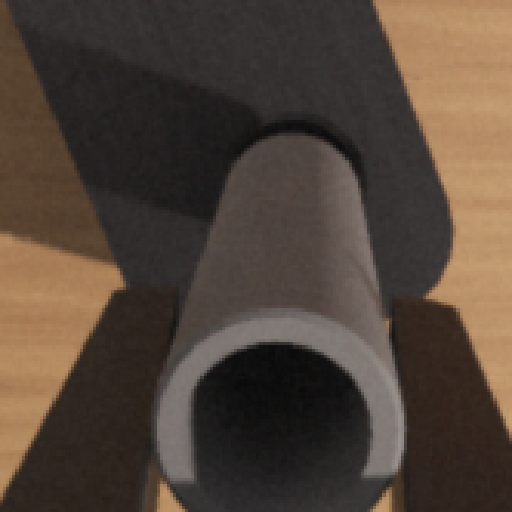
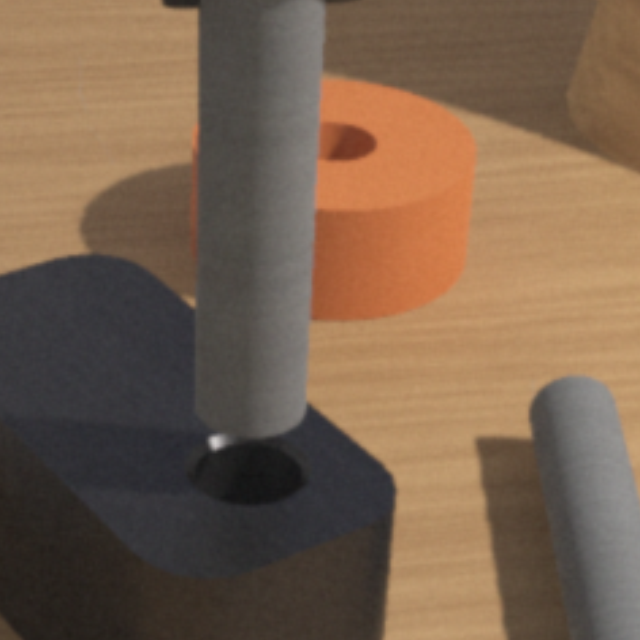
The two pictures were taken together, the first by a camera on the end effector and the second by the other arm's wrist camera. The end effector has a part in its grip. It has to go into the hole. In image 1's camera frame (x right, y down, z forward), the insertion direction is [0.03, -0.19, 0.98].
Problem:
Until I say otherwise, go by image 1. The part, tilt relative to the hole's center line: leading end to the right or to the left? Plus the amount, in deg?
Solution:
0°

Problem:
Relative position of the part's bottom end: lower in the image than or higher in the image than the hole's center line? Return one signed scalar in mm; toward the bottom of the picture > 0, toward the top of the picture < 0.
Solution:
0.0

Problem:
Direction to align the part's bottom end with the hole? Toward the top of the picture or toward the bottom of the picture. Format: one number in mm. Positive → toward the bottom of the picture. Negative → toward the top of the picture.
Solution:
0.0

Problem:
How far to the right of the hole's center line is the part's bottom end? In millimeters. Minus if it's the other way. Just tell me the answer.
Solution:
0.0
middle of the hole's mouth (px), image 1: (292, 185)
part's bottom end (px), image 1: (292, 200)
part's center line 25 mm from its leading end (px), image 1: (288, 258)
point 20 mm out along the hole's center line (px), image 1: (291, 222)
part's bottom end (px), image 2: (250, 406)
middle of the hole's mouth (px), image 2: (248, 467)
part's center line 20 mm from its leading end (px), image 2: (254, 254)
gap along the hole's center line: 8.7 mm
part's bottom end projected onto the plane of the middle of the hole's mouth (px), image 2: (248, 468)
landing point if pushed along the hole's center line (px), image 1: (292, 185)
